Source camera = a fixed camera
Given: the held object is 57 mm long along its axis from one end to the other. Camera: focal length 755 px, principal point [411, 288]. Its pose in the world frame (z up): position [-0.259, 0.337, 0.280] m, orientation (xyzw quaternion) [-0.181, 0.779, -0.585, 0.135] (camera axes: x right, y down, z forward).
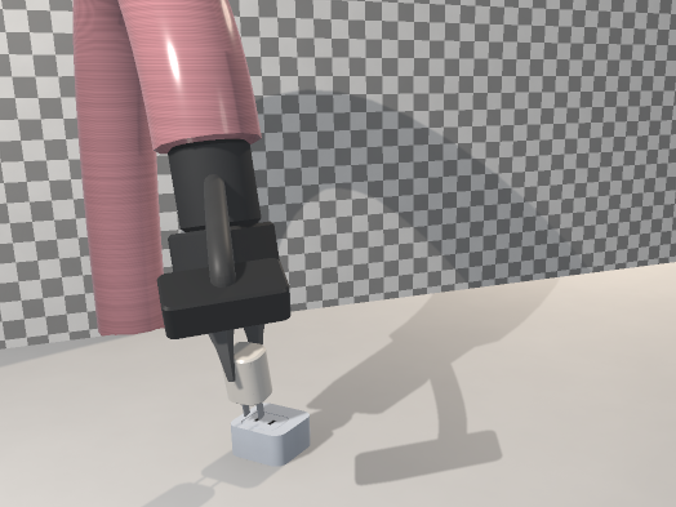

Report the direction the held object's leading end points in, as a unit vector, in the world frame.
[0.01, -0.17, -0.99]
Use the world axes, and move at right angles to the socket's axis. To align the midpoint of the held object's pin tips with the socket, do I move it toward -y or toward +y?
-y
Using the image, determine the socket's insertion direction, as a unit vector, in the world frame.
[0.00, 0.00, -1.00]
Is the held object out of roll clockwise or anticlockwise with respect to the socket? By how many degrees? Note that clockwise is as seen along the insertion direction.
Hard to tell from this view: probably between 16° clockwise and 16° anticlockwise. A closer look or another angle would help.
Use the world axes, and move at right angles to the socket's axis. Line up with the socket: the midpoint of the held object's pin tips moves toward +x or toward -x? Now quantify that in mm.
-x, 6.9 mm
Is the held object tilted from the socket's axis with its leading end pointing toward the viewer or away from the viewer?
away
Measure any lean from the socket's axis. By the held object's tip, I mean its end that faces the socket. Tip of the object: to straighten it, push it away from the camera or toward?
Toward
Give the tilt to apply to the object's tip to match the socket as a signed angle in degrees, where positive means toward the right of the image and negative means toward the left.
-5°
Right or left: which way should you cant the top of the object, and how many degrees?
Right, 5 degrees
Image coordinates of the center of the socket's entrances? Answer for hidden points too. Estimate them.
[264, 420]
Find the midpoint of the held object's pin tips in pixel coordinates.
[254, 416]
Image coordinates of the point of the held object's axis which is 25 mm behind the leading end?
[249, 388]
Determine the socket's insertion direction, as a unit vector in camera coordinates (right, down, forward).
[0.00, 0.96, 0.28]
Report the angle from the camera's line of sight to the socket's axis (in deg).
64°
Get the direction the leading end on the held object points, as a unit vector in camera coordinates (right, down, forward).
[0.06, 0.90, 0.42]
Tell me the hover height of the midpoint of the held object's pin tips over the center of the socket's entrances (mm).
3.7 mm
